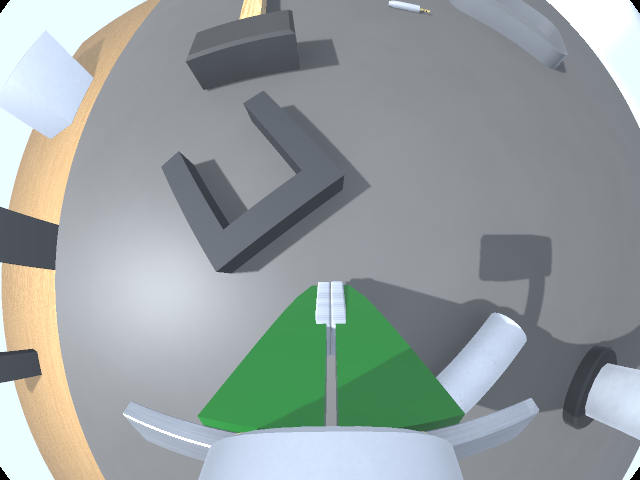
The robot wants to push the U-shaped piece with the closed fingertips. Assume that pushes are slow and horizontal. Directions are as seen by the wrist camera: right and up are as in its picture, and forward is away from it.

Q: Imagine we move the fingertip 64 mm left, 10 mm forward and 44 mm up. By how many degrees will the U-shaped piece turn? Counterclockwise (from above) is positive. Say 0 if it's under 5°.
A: -28

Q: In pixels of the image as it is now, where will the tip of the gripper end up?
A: (218, 212)

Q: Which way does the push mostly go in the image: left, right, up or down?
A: left

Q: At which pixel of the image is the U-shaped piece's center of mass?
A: (251, 183)

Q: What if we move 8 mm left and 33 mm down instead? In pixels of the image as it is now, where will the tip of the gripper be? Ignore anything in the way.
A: (315, 353)
